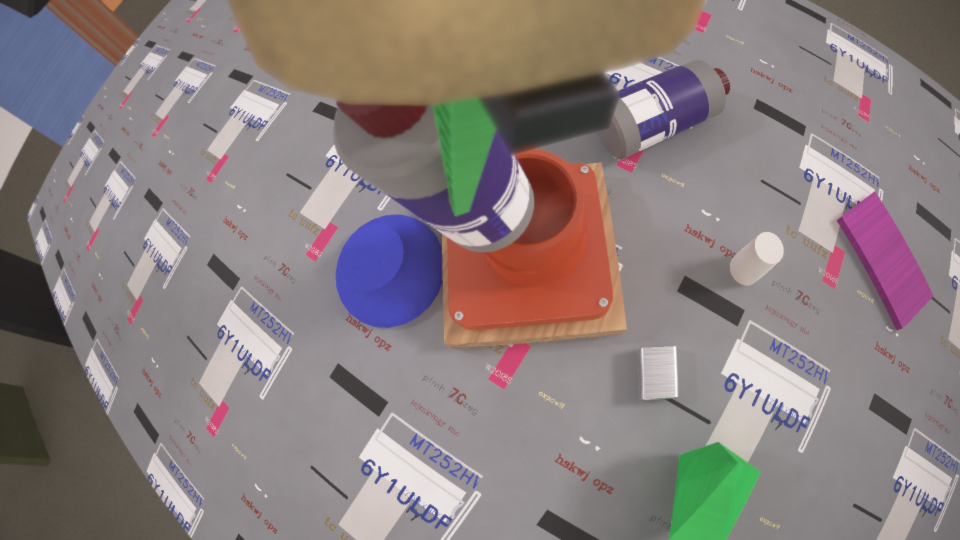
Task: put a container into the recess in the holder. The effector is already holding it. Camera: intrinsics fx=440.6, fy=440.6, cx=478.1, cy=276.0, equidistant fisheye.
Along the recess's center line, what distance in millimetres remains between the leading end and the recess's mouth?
8.3 mm
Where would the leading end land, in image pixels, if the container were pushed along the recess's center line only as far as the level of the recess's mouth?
[491, 214]
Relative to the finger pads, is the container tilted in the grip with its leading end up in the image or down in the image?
Up
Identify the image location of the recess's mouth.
[525, 197]
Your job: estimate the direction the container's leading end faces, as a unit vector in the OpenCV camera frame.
[0.30, 0.17, 0.94]
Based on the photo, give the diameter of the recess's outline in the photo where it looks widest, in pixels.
96 px
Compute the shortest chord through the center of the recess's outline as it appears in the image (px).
86 px
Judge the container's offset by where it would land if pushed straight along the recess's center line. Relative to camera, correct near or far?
Far
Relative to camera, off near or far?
Near
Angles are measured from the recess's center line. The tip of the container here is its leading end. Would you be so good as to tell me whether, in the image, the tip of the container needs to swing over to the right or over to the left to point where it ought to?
It needs to swing 7° over to the left.
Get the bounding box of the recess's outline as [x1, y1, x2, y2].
[477, 156, 573, 243]
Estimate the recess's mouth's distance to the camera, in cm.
19.0 cm
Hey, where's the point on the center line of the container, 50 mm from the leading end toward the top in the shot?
[442, 155]
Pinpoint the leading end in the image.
[487, 206]
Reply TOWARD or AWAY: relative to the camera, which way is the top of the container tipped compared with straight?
TOWARD
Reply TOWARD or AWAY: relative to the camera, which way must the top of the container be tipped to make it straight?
AWAY
